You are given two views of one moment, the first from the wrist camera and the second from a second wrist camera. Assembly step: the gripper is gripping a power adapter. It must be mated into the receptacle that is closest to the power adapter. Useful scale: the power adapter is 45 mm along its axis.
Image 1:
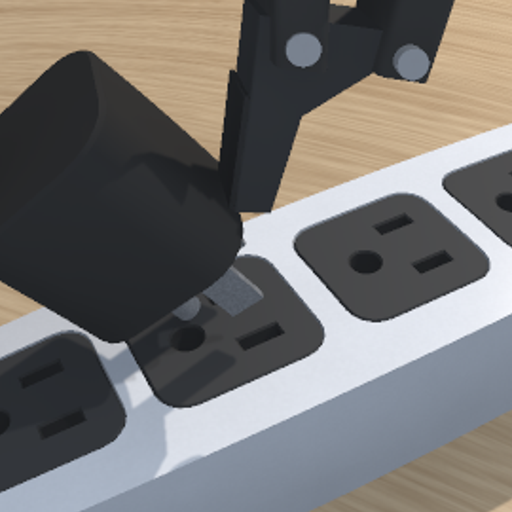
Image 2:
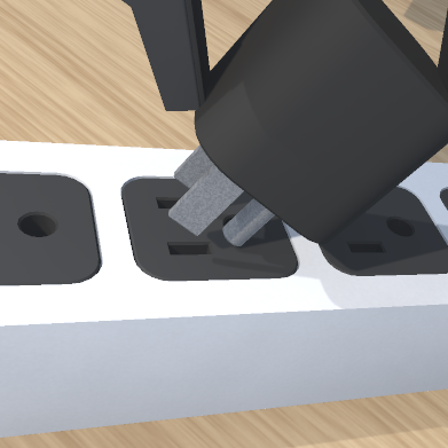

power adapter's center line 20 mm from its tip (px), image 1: (141, 234)
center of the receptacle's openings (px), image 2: (210, 225)
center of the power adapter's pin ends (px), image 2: (206, 220)
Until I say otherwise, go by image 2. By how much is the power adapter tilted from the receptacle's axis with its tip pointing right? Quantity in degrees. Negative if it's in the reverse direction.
-29
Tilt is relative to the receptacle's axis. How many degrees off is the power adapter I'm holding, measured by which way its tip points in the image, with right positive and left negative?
-29°
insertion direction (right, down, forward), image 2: [-0.26, 0.64, 0.73]
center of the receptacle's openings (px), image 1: (217, 324)
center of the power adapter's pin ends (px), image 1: (217, 292)
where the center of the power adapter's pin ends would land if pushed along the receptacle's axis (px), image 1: (220, 308)
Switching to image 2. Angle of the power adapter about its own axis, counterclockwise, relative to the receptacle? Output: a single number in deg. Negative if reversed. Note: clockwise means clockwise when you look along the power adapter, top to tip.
-16
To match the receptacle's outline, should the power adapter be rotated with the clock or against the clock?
against
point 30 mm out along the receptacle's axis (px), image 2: (242, 81)
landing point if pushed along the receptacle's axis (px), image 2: (203, 236)
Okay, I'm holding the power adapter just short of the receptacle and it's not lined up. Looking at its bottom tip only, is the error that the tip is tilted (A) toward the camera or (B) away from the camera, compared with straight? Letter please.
A
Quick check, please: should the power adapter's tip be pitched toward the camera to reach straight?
No
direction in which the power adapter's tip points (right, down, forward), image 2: [-0.70, 0.54, 0.47]
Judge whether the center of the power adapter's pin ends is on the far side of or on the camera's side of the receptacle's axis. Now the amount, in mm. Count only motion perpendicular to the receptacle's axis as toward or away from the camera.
3.7 mm to the camera's side
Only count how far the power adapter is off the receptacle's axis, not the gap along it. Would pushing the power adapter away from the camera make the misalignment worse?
No
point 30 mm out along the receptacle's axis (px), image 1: (187, 184)
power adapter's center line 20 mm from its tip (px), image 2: (282, 146)
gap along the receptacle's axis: 4.0 mm
